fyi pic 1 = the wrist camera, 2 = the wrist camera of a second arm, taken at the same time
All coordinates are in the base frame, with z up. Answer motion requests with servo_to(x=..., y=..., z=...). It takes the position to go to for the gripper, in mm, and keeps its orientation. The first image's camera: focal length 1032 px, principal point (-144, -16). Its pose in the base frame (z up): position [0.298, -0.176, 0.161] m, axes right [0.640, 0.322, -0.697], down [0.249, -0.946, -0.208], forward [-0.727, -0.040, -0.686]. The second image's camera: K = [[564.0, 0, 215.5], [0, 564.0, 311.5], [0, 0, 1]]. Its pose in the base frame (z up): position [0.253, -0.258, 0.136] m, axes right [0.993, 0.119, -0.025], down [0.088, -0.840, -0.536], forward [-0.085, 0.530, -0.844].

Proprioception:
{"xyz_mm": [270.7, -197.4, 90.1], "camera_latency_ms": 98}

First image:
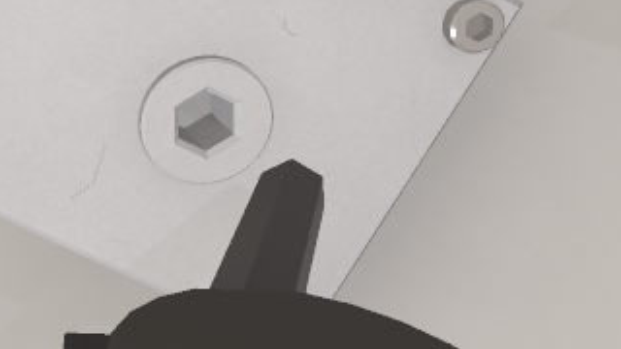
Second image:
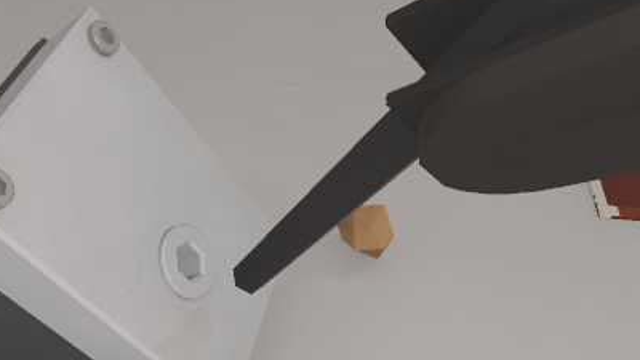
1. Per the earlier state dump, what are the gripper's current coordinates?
[270.7, -197.4, 90.1]
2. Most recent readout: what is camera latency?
98 ms
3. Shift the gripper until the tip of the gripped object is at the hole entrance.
servo_to(x=257.8, y=-193.7, z=89.7)
